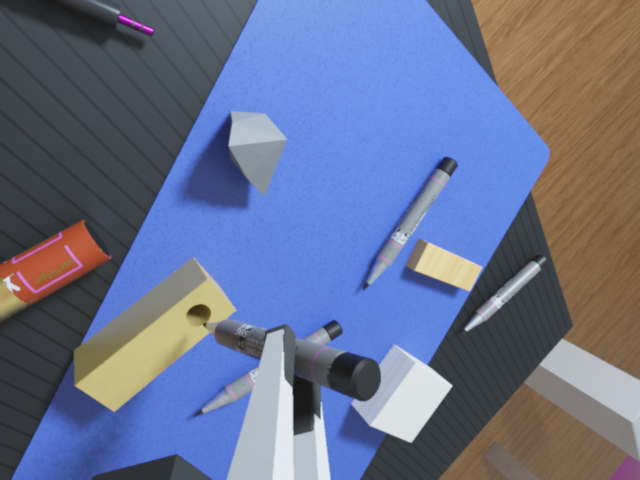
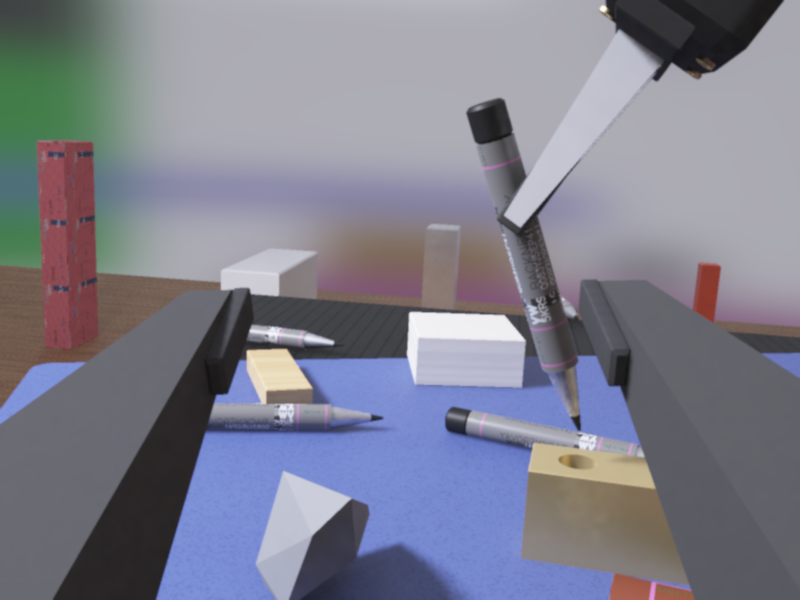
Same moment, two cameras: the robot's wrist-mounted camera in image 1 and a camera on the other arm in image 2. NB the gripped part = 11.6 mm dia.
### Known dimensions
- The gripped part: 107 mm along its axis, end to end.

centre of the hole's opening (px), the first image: [198, 315]
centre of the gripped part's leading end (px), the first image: [203, 324]
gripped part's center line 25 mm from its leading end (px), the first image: [228, 332]
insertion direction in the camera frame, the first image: [-0.48, -0.34, 0.81]
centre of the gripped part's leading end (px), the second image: [579, 430]
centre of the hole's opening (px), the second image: [577, 461]
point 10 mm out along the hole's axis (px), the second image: [580, 432]
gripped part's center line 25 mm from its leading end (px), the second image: [559, 360]
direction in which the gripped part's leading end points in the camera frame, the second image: [0.31, 0.91, 0.26]
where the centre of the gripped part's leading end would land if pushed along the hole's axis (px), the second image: [576, 462]
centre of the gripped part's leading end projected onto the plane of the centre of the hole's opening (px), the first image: [198, 313]

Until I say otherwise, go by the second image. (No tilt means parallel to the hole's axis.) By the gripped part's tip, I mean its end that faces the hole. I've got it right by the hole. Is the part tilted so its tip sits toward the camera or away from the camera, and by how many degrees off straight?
Tip away from the camera, 10°

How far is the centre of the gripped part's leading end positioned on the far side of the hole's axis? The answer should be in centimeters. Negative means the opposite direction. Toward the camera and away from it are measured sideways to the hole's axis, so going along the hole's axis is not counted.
-0.11

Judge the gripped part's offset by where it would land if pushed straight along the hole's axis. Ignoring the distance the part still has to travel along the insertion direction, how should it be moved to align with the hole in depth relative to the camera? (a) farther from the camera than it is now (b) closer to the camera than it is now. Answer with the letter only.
a

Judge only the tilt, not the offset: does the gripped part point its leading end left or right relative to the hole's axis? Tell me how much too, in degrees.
19 deg right

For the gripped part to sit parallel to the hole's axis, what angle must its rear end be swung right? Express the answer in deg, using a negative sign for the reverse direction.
19

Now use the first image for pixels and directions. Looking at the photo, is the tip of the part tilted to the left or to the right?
To the left.

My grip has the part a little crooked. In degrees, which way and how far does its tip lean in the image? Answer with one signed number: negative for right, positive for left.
17°
